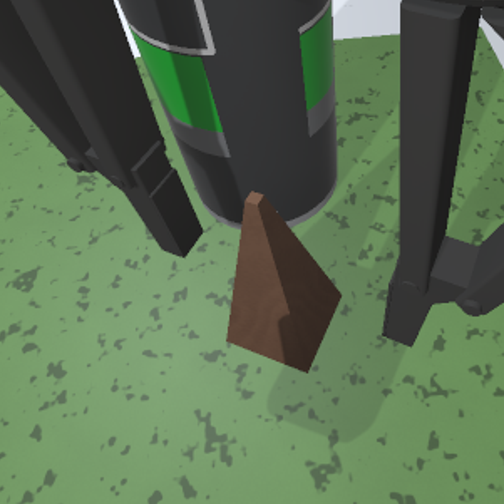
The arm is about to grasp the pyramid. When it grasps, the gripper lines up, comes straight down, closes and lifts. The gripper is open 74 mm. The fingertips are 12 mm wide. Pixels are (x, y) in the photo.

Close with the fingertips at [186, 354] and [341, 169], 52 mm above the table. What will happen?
It's held firmly, and lifts cleanly.
